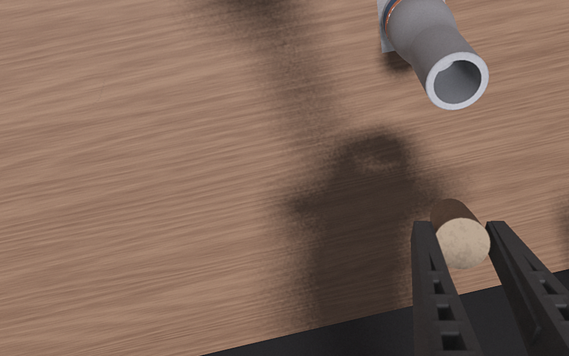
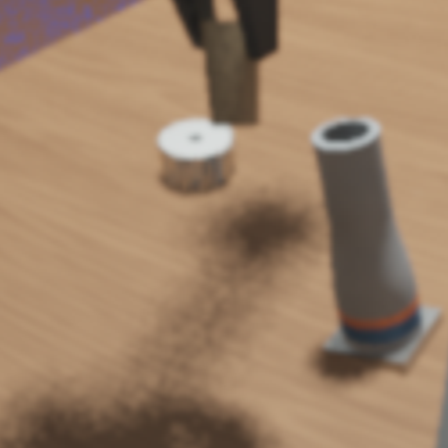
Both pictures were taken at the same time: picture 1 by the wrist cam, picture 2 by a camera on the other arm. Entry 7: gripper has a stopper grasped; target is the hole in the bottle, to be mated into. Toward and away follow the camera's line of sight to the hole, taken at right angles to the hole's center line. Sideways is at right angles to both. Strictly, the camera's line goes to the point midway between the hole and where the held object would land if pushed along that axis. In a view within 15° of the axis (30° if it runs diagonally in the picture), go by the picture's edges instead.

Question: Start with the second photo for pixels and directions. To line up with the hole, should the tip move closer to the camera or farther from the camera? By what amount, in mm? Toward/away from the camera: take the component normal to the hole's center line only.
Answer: farther, 27.8 mm
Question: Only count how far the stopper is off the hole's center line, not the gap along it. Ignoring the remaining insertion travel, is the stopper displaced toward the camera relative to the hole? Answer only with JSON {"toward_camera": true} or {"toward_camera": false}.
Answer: {"toward_camera": true}
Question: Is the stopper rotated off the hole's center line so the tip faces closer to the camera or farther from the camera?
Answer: closer
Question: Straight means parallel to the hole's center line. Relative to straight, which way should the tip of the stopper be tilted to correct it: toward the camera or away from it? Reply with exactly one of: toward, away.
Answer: away
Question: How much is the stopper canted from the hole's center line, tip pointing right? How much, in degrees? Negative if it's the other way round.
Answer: -8
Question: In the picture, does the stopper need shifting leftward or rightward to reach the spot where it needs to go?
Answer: It needs shifting rightward.
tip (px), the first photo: [449, 217]
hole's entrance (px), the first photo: [457, 82]
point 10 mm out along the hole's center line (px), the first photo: [465, 94]
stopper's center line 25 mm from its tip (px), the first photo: [459, 239]
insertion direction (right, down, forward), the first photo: [0.00, -0.55, 0.83]
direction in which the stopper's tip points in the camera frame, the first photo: [0.18, -0.21, 0.96]
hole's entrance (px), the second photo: [345, 132]
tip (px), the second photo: [235, 126]
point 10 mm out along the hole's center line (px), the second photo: [340, 103]
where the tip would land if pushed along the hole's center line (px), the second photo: [250, 192]
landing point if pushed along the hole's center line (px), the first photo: [435, 183]
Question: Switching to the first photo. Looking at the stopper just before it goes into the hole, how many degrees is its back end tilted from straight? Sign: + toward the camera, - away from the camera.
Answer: +24°
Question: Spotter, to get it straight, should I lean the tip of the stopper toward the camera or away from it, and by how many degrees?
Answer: Toward the camera, 24°
